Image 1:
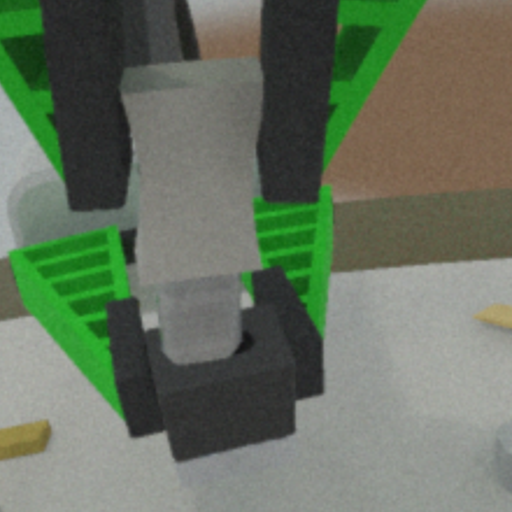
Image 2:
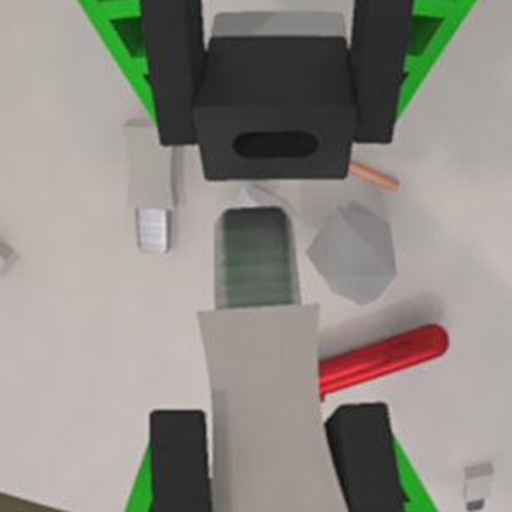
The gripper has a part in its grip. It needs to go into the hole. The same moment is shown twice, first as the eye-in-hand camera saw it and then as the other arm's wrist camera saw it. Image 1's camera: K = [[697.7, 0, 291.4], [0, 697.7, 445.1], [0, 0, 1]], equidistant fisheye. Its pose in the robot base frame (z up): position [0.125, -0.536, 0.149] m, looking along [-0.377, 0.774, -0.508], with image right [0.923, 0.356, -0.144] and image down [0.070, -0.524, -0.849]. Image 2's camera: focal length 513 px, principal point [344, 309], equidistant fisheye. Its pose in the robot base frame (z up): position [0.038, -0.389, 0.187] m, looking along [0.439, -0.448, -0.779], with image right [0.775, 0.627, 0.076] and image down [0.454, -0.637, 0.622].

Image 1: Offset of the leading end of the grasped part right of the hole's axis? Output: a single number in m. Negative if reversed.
-0.0033
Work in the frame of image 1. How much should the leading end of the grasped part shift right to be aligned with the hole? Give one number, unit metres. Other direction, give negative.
0.0033
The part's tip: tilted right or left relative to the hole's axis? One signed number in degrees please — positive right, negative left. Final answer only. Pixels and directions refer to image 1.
-4
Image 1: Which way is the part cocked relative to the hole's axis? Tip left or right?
left
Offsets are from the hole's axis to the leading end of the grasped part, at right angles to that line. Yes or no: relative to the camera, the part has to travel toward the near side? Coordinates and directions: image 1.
No
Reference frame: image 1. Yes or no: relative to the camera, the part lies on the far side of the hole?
No
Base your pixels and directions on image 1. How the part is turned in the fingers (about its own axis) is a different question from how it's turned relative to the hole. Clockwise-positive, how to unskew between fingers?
+9°
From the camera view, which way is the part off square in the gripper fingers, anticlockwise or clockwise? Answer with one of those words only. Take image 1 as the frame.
anticlockwise
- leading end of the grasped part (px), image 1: [201, 352]
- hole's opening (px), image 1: [217, 346]
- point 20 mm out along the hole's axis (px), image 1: [208, 272]
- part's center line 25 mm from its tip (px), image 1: [196, 247]
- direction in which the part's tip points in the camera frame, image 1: [-0.06, 0.60, 0.80]
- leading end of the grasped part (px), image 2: [253, 214]
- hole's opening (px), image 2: [275, 145]
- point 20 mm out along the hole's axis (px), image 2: [273, 230]
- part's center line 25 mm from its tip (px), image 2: [260, 334]
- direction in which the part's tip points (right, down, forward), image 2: [-0.14, -0.89, 0.44]
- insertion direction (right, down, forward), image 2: [-0.07, -0.88, 0.46]
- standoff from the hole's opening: 0.0091 m
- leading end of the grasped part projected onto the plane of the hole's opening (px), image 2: [254, 179]
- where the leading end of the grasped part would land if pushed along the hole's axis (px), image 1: [206, 383]
